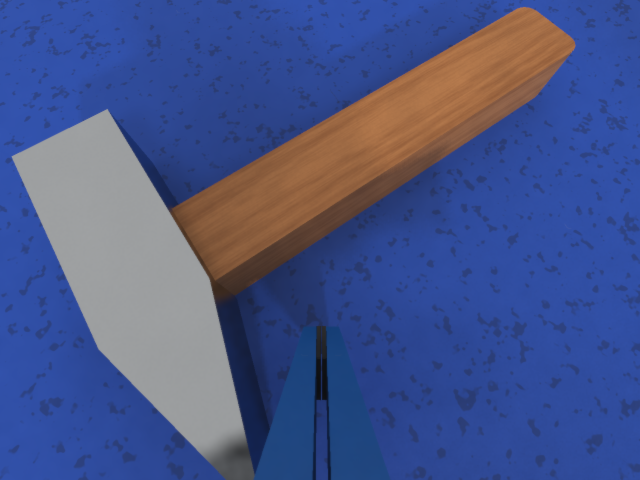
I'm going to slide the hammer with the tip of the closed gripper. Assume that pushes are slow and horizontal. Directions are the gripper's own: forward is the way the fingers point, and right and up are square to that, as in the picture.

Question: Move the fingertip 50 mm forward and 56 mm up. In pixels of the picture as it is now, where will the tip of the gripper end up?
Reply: (320, 143)

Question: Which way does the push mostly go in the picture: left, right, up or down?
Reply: up

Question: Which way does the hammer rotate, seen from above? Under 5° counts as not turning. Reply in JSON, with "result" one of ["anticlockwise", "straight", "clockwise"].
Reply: {"result": "anticlockwise"}
